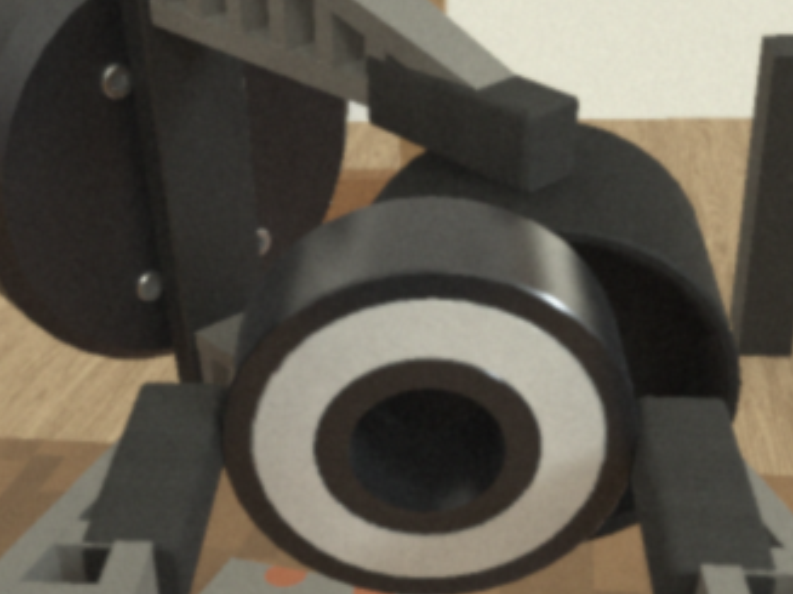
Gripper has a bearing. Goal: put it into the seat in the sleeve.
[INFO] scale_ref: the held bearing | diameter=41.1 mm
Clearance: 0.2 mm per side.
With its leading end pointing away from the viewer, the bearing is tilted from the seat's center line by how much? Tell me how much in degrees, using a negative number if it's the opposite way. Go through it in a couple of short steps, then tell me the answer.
Leading end at (425,372)
10 mm back along its center line: (426,428)
If it were straight, that would be at (422,430)
The difference has a component of 1.6 px toward the viewer
At about 7.72 px/mm, that's 1.6 / 7.72 = 0.2 mm
Its back end leans asin(0.2 / 10) = 1° that way, so its leading end points away from the viewer
=> 1
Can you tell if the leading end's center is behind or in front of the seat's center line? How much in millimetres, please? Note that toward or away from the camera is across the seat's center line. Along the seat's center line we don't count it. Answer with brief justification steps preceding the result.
Leading end at (425,372), seat at (532,407)
Gap along the axis ≈ 4.5 mm
Pushed straight in, it lands at (426,348)
Its miss has a component of 62.4 px toward the viewer
Scale that way ≈ 7.21 px/mm
Offset = 62.4 / 7.21 = 8.7 mm
=> in front, 8.7 mm
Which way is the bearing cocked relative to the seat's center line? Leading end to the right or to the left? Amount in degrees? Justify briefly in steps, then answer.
Leading end at (425,372)
10 mm back along its center line: (426,428)
If it were straight, that would be at (422,430)
The difference has a component of 3.5 px to the right
At about 9.87 px/mm, that's 3.5 / 9.87 = 0.4 mm
Its back end leans asin(0.4 / 10) = 2° that way, so its leading end points to the left
=> left, 2°
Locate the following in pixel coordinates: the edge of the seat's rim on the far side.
(530,538)
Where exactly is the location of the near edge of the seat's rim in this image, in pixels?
(535,247)
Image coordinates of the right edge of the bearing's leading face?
(618,362)
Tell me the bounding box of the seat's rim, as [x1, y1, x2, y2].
[352, 248, 720, 538]
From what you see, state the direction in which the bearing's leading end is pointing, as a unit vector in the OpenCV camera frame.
[0.05, -0.64, 0.77]
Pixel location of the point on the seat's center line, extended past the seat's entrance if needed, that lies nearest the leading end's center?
(534,432)
